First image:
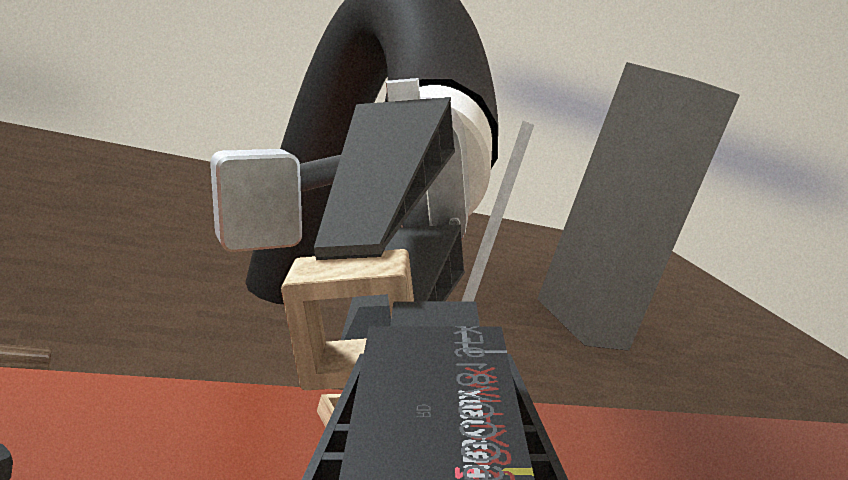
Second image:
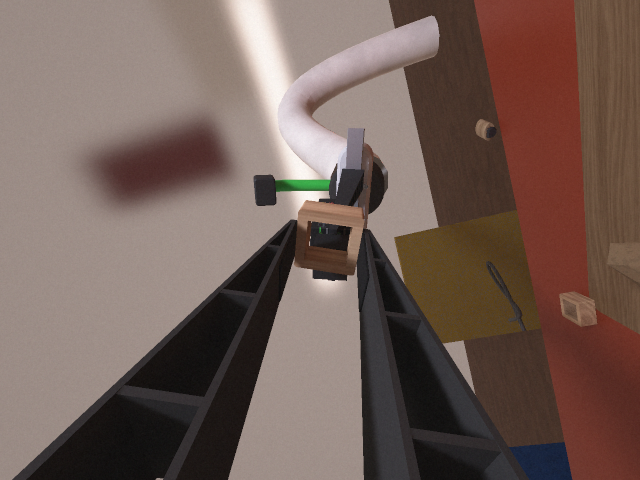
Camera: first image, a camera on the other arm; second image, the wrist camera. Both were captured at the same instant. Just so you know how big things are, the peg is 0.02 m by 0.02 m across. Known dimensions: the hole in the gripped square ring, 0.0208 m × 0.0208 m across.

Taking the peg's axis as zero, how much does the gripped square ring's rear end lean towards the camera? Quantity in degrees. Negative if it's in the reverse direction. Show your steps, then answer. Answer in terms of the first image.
Leading end at [351, 335]
10 mm back along its center line: [355, 316]
If it were straight, that would be at [355, 317]
The difference has a component of 1.1 px closer to the camera
At about 3.45 px/mm, that's 1.1 / 3.45 = 0.3 mm
Its rear end leans asin(0.3 / 10) = 2° that way, so its leading end points farther from the camera
So: 2
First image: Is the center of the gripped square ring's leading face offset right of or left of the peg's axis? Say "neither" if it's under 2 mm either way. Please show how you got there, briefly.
Leading end at [351, 335], peg at [434, 338]
Gap along the axis ≈ 0.7 mm
Pushed straight on, it lands at [350, 336]
Its miss has a component of 83.6 px left
Scale that way ≈ 4.06 px/mm
Offset = 83.6 / 4.06 = 20.6 mm
So: left
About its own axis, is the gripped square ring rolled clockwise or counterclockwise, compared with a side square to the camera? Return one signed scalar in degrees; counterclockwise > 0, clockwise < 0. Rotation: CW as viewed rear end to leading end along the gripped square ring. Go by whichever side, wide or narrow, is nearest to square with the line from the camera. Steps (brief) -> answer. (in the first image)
Across its leading end, its midline runs from [290, 340] to [412, 330]
Square to the camera, that would run from [290, 321] to [410, 348]
So it's rolled about 19° clockwise
So: -19
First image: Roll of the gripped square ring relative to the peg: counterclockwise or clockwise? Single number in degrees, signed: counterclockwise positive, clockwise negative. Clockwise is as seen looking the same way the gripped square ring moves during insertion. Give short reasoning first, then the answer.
Across its leading end, its midline runs from [290, 340] to [412, 330]
Matched to the peg, that would run from [289, 335] to [412, 335]
So it's rolled about 5° clockwise
So: -5
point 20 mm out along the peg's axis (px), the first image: [434, 304]
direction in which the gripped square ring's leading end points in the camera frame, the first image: [-0.01, 0.36, -0.93]
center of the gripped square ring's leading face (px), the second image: [330, 231]
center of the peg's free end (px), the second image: [330, 264]
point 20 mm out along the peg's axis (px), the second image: [328, 284]
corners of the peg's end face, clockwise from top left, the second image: [312, 247], [349, 249], [346, 280], [312, 278]
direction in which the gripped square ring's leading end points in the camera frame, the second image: [0.12, -0.41, 0.90]
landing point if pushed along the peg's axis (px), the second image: [330, 230]
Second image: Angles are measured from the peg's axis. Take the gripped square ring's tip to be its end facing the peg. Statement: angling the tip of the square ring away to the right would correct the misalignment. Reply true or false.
false
